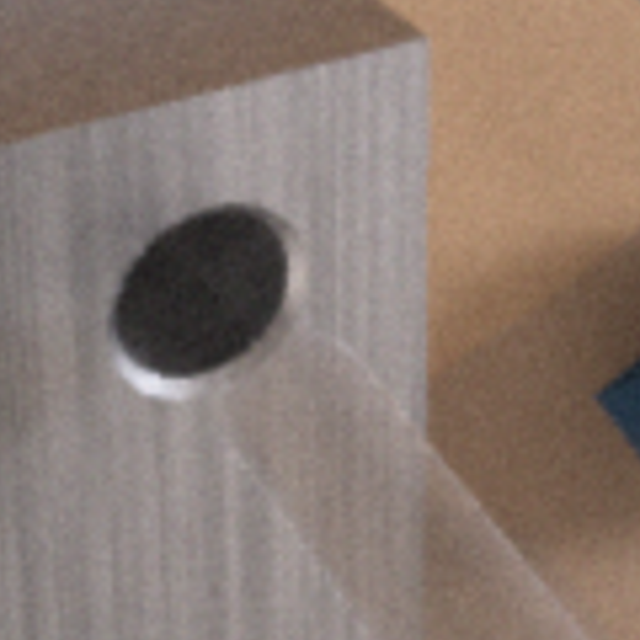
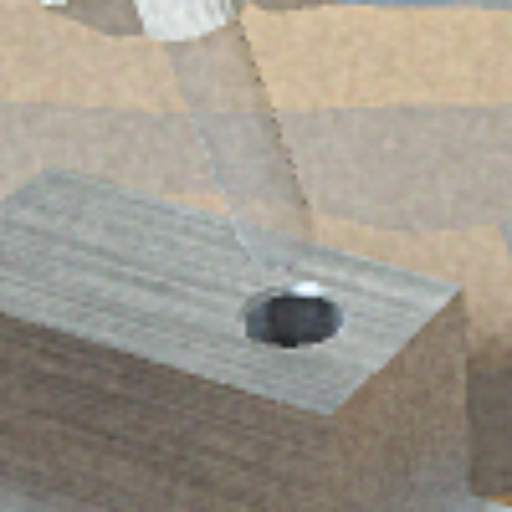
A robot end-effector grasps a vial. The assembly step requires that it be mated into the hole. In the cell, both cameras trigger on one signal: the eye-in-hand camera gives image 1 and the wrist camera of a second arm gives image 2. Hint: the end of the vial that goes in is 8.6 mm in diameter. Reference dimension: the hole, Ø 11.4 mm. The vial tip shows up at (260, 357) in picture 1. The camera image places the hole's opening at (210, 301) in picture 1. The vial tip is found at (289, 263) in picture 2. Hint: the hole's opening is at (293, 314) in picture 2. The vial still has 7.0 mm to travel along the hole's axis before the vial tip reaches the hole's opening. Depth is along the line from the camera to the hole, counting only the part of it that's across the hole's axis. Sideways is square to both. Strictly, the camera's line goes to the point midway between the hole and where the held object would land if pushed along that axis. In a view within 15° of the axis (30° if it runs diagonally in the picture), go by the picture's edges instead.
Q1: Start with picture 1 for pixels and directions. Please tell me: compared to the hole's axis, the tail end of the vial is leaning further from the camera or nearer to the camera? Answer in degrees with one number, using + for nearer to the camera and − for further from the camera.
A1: -15
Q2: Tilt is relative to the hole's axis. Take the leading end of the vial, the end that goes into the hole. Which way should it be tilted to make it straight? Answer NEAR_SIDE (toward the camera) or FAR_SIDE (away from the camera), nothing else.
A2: FAR_SIDE
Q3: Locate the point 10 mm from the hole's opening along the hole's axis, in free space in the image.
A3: (283, 382)
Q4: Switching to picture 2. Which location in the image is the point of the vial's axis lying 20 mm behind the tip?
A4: (230, 109)
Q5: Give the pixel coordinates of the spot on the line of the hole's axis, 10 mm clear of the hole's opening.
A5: (288, 241)
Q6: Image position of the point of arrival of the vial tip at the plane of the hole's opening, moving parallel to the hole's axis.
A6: (294, 314)
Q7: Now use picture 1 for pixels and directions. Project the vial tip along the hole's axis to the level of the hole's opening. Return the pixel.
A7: (210, 301)
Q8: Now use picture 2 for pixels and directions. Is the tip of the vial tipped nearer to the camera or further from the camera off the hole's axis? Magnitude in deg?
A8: nearer, 4 degrees
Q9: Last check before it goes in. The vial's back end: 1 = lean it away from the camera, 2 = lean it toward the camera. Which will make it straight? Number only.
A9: 2
